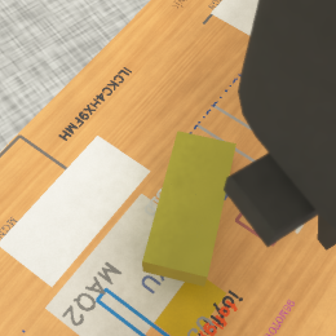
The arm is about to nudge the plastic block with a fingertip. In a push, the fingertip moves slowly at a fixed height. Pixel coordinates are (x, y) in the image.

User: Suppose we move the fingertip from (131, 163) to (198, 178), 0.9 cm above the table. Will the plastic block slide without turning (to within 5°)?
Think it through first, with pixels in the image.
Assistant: In the image, it goes mostly right.
The center of mass is at (190, 206).
The push's line passes above the center of mass.
Pushing right, above the center of mass, turns it clockwise.
Answer: No.
